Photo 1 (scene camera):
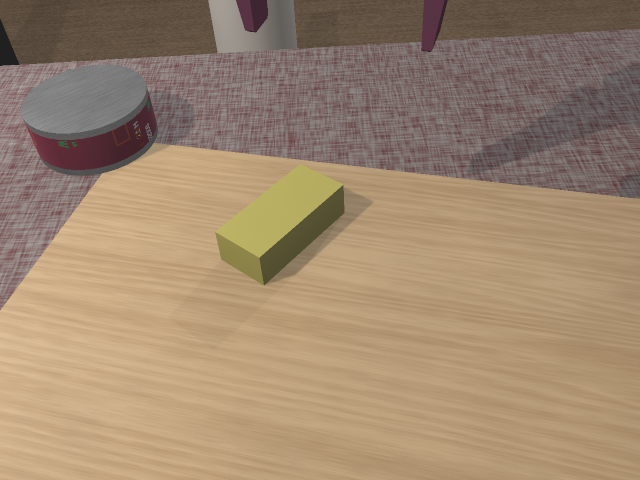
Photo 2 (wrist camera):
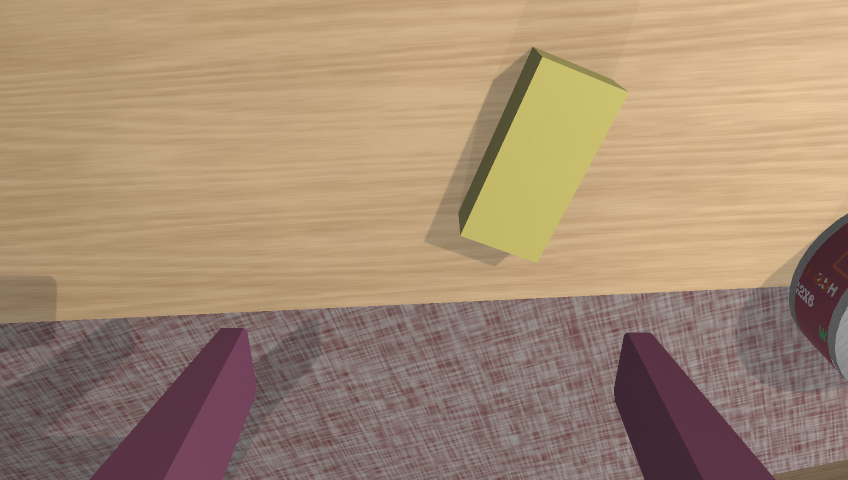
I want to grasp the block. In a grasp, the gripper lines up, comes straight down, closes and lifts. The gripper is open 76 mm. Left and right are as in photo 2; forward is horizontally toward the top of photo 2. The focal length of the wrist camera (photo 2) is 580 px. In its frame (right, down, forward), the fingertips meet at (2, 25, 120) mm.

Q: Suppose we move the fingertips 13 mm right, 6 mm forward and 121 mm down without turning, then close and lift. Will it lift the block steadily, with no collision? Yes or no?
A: No

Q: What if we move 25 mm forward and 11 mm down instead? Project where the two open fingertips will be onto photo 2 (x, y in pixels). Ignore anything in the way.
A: (249, 226) and (623, 229)
